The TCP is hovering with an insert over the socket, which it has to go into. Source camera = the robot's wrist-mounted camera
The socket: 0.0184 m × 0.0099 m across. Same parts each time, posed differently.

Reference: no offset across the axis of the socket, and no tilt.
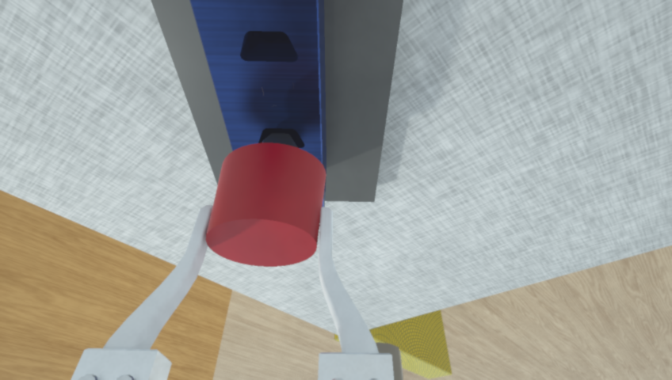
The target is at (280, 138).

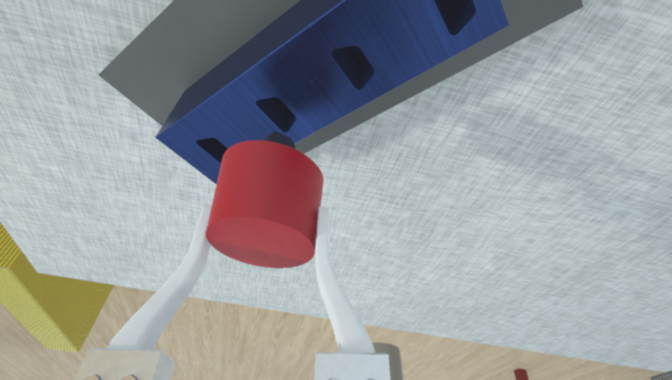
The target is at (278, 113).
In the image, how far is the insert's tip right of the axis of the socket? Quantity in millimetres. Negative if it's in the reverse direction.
3.3

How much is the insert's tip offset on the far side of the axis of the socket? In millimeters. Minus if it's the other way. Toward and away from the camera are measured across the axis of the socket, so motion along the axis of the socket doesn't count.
2.2

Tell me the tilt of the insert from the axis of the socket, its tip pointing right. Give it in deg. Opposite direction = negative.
-3

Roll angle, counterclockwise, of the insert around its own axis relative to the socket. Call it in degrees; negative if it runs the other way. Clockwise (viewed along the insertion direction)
25
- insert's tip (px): (280, 138)
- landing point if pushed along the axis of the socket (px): (285, 119)

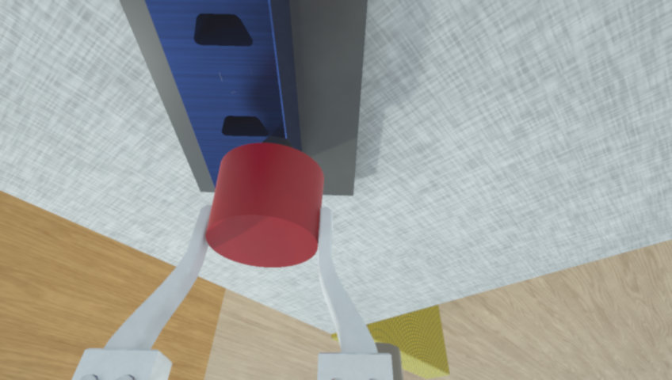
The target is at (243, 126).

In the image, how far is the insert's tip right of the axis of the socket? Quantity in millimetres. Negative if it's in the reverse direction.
14.0

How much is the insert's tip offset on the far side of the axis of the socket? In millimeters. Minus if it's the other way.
1.5

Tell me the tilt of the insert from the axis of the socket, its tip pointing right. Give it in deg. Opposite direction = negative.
-1

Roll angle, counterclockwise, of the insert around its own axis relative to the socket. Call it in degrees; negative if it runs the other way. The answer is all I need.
-14
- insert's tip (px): (278, 142)
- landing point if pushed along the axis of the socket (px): (278, 138)

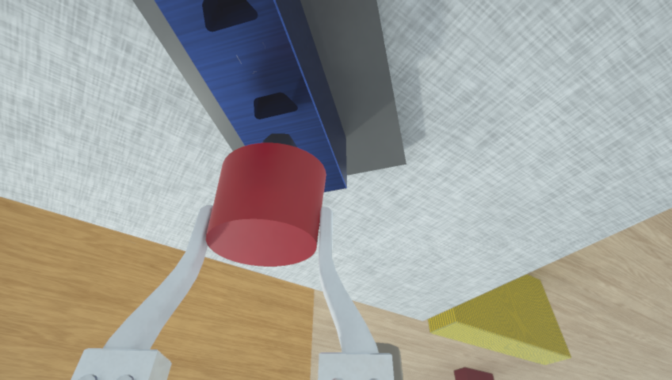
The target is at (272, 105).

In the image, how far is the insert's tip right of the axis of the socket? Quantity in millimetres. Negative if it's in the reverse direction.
5.2

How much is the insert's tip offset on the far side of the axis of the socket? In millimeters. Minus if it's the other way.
6.5

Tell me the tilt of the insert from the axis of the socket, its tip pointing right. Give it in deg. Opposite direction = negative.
1

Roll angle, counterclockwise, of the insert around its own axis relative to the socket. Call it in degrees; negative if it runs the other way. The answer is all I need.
-16
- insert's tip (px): (280, 138)
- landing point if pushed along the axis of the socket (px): (283, 121)

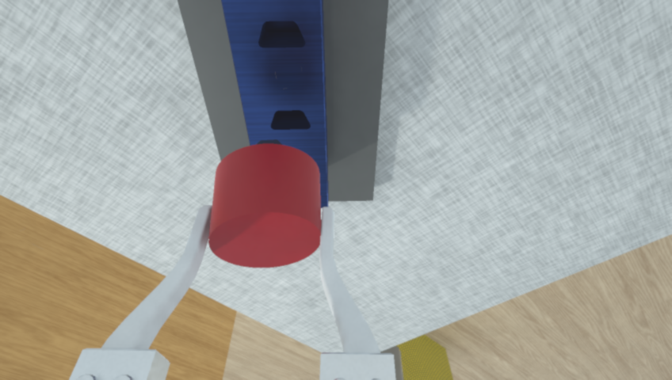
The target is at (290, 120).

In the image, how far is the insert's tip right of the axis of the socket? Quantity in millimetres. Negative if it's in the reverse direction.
-6.5

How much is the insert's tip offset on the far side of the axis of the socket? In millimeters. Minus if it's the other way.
-1.5

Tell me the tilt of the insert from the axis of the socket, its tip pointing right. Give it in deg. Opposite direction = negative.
-6

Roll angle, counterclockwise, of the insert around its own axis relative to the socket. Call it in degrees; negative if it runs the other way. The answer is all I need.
-1
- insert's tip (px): (269, 145)
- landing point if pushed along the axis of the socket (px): (276, 114)

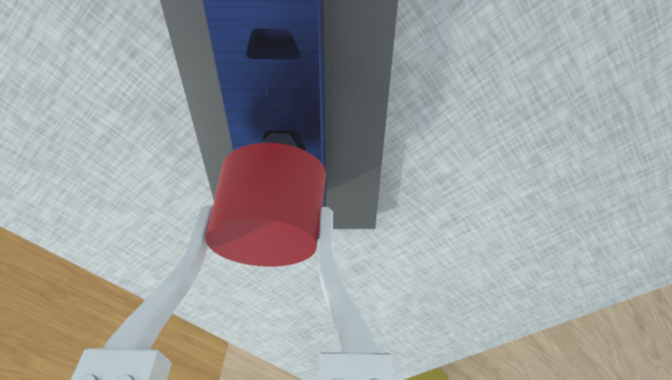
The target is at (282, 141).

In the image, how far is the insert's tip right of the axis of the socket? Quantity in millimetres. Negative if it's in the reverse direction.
-0.8

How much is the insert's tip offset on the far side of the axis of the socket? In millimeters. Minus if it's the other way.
-2.4

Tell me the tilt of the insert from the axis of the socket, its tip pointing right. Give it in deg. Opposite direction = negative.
-3

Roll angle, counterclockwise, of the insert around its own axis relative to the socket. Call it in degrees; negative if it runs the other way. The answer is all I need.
0
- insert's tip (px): (280, 138)
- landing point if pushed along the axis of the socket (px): (281, 135)
